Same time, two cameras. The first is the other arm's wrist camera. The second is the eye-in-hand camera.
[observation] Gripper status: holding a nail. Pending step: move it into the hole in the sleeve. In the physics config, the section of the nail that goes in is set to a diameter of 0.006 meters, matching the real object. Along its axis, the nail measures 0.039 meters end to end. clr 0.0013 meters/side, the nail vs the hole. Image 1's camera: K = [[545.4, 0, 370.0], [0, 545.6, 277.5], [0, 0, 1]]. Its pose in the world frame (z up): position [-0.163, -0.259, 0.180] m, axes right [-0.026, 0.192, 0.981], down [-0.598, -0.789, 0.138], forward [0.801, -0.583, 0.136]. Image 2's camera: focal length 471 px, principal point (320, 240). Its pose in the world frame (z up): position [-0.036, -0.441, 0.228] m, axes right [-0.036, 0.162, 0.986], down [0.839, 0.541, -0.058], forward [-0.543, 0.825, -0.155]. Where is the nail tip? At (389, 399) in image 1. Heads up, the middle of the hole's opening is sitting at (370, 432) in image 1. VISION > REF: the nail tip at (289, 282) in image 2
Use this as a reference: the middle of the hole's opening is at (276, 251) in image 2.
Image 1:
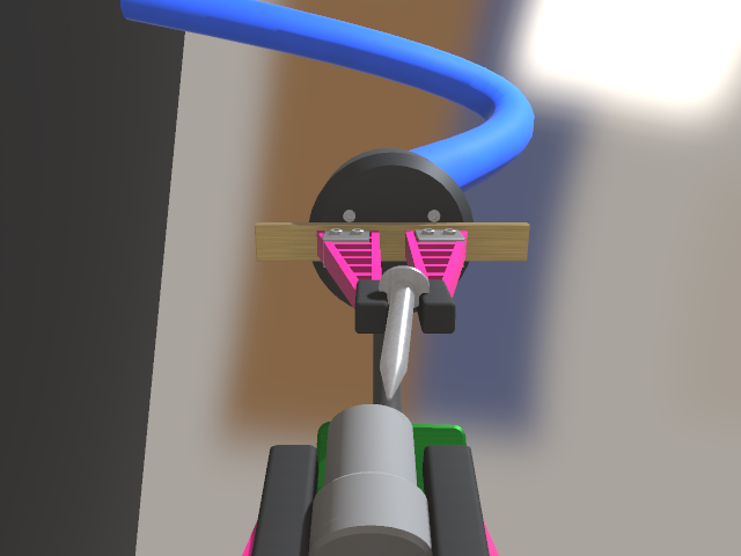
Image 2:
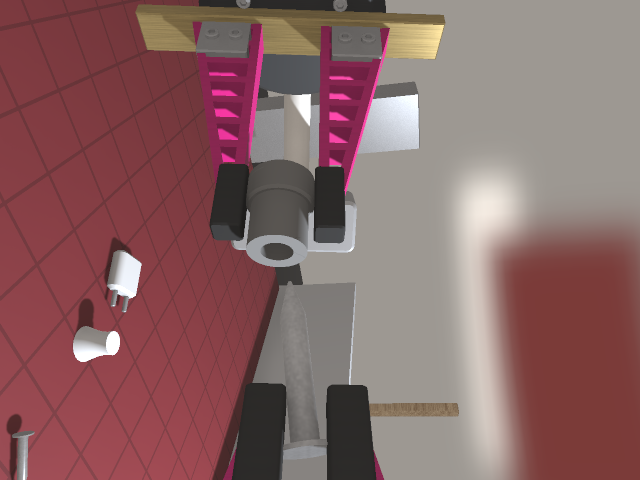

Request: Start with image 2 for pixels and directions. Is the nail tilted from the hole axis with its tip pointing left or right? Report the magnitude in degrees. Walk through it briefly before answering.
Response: Tip at (289, 282)
30 mm back along its center line: (302, 408)
If it were straight, that would be at (283, 409)
The difference has a component of 18.5 px right
At about 4.81 px/mm, that's 18.5 / 4.81 = 3.8 mm
Its back end leans asin(3.8 / 30) = 7° that way, so its tip points left
Final answer: left, 7°

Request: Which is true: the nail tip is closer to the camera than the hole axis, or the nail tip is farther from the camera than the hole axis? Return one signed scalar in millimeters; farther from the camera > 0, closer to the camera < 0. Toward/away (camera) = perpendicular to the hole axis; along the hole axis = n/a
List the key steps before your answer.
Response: Tip at (289, 282), hole at (276, 251)
Gap along the axis ≈ 9.8 mm
Pushed straight in, it lands at (291, 247)
Its miss has a component of 4.8 px closer to the camera
Scale that way ≈ 2.06 px/mm
Offset = 4.8 / 2.06 = 2.3 mm
Final answer: -2.3
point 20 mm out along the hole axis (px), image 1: (370, 356)
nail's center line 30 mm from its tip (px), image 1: (401, 307)
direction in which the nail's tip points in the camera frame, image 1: [-0.13, 0.58, -0.81]
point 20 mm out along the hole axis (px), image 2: (271, 324)
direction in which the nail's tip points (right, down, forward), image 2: [-0.12, -0.83, 0.55]
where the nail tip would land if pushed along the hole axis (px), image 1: (390, 439)
